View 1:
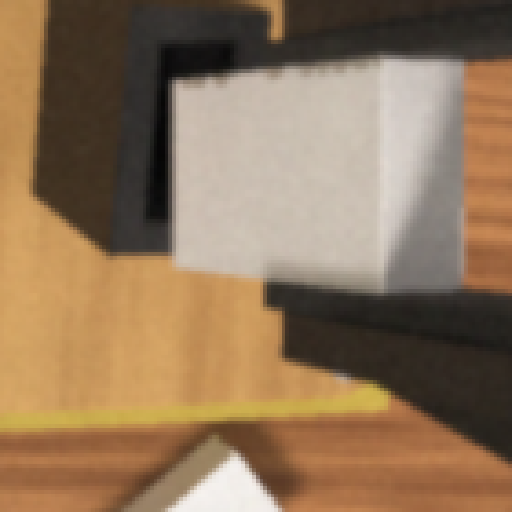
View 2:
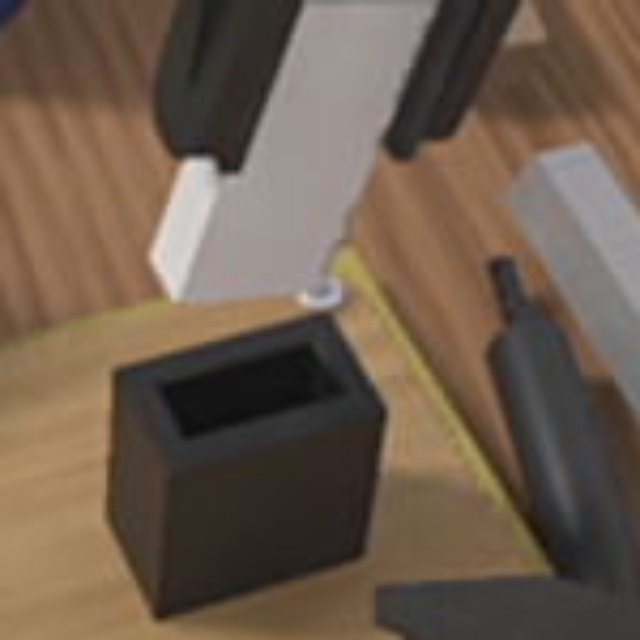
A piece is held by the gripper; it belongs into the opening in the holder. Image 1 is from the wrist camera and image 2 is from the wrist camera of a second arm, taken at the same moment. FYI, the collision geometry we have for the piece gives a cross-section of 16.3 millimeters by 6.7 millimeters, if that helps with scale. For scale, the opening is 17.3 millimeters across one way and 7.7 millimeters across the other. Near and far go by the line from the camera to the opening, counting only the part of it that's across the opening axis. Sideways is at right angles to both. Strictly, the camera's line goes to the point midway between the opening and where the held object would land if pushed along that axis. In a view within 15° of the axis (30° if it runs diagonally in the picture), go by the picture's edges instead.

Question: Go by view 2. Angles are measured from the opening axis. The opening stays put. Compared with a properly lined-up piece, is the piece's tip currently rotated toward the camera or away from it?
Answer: The tip is rotated 6° toward the camera.
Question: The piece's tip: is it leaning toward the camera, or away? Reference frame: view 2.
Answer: toward
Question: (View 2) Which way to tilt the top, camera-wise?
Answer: Toward the camera.
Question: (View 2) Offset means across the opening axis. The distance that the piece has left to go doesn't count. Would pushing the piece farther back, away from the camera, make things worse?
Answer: Yes
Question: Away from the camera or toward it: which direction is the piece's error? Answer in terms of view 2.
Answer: Away from the camera.
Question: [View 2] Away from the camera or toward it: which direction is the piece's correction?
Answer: Toward the camera.
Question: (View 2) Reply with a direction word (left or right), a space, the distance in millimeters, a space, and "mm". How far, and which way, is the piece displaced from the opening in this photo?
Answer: left 3 mm
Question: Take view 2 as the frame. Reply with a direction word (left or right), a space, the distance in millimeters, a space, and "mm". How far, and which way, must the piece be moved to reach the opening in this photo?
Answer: right 3 mm
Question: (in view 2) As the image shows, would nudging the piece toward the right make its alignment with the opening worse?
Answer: No
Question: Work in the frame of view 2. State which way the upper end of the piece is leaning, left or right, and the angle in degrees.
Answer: Right, 12 degrees
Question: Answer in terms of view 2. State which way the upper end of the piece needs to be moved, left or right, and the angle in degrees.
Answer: Left, 12 degrees
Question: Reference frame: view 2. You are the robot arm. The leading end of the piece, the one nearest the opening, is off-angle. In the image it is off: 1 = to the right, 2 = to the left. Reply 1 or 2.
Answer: 2
